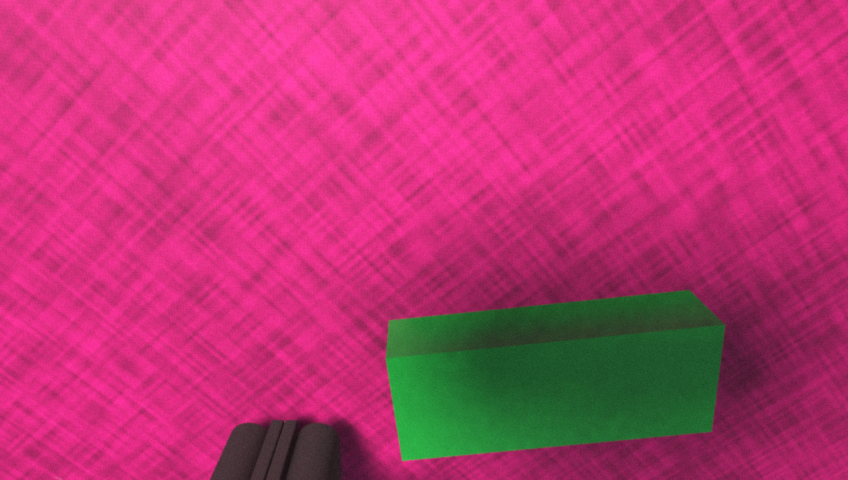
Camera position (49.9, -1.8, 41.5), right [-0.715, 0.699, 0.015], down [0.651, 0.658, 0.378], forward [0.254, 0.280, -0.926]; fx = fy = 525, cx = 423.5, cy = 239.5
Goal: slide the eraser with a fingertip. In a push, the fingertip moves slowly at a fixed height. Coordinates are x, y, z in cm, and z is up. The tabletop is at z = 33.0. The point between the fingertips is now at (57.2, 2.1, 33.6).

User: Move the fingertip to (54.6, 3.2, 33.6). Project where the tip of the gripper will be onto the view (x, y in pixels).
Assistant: (420, 417)

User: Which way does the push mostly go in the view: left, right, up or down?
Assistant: right

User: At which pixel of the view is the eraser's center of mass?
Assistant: (546, 374)

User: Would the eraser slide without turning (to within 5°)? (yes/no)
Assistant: yes
